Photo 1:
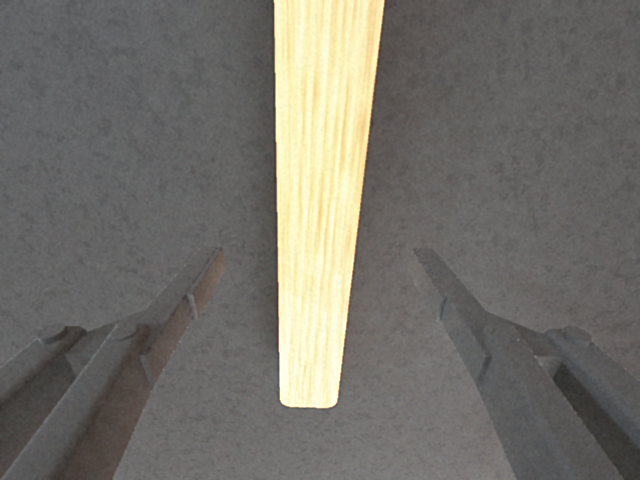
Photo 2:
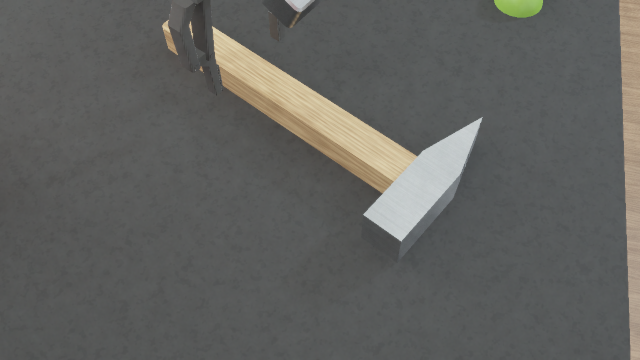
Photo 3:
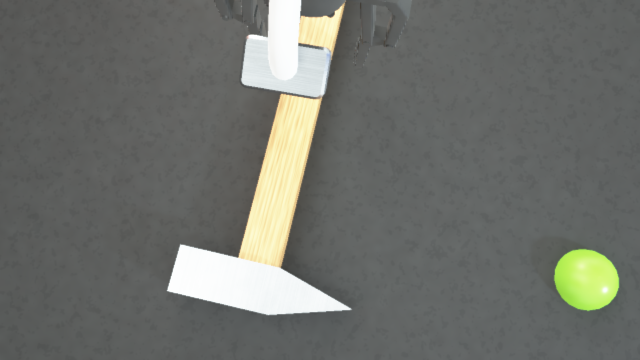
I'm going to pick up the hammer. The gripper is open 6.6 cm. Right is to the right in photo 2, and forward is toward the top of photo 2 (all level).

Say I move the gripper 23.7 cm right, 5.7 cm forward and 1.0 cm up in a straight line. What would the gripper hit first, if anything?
Nothing
